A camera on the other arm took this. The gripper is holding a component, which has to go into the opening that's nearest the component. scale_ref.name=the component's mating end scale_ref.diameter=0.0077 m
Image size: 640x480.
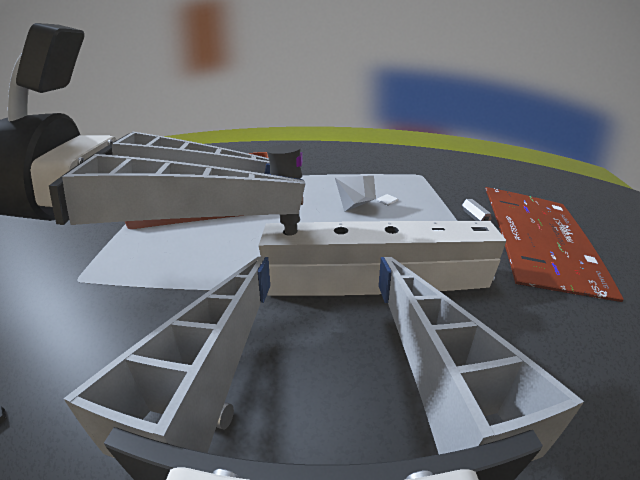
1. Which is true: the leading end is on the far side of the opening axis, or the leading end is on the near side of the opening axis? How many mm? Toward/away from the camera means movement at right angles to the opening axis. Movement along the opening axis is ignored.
Near side, 1.0 mm

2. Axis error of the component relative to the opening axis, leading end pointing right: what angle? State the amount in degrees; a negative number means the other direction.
0.0
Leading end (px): (291, 231)
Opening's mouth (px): (289, 231)
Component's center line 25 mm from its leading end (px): (287, 193)
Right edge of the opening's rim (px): (297, 230)
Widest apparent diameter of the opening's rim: 15 px
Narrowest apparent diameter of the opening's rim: 8 px
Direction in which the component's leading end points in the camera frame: [0.03, 0.83, 0.56]
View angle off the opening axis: 58.3°
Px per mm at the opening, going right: 1.7

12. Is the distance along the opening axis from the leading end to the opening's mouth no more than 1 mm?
Yes
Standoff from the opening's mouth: 0.2 mm
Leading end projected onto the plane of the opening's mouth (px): (291, 232)
